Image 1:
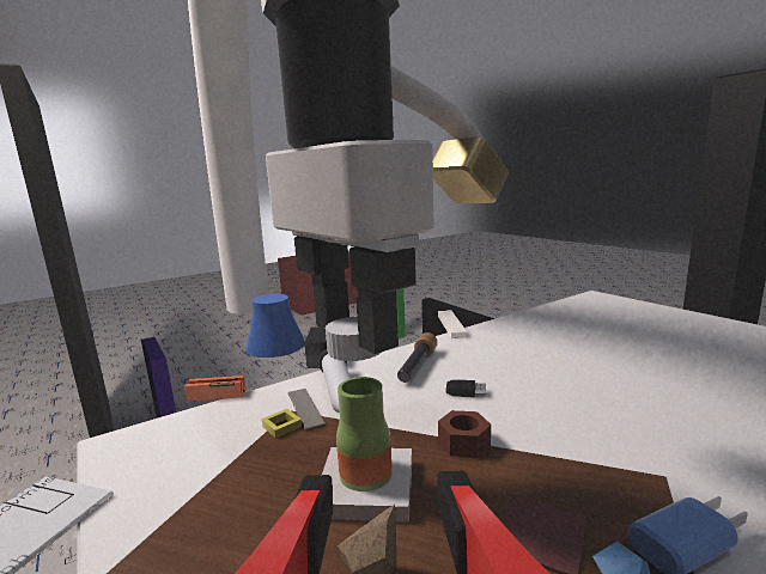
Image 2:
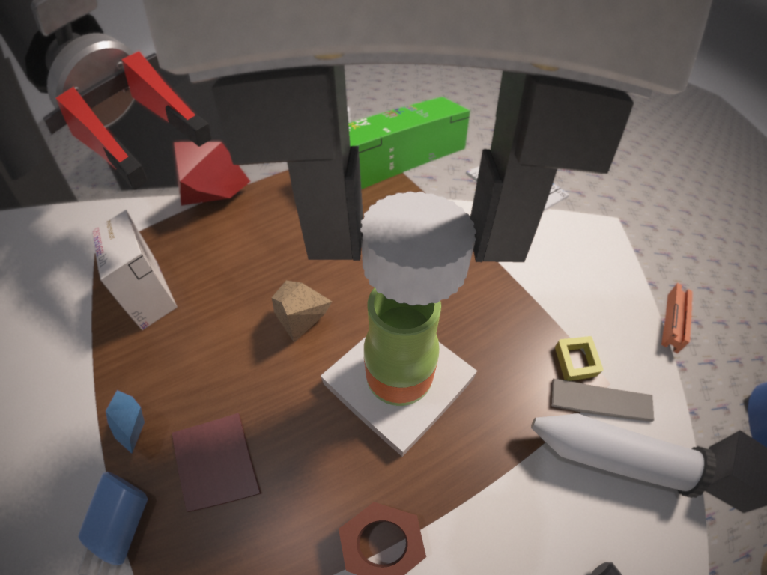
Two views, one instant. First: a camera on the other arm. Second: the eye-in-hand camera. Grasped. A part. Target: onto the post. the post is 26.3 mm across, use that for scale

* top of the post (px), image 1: x=359, y=386
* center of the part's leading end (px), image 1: x=355, y=350
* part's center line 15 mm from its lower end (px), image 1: x=353, y=325
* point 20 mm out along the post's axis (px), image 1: x=357, y=354
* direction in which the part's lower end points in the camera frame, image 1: [0.07, 0.96, 0.27]
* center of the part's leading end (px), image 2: x=415, y=263
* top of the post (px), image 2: x=404, y=303
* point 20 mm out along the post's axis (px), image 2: x=406, y=265
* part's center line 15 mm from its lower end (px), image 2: x=418, y=226
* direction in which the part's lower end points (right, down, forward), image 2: [0.01, 0.65, 0.76]
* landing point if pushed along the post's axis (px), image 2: x=411, y=304
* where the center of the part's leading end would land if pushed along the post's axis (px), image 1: x=358, y=384
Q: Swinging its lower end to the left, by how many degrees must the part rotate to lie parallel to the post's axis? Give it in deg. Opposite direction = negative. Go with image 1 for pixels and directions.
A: 1
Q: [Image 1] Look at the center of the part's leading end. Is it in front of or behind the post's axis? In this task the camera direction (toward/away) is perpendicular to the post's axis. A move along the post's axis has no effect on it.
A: behind
